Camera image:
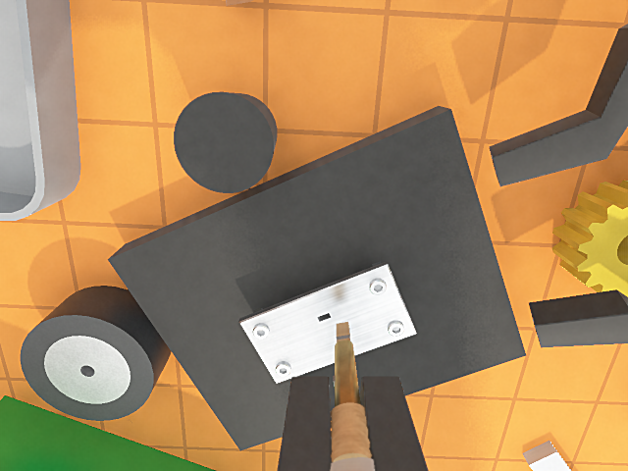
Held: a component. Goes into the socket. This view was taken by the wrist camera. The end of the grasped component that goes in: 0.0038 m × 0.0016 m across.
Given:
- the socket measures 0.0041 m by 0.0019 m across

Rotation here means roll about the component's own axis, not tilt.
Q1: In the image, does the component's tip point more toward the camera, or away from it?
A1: away
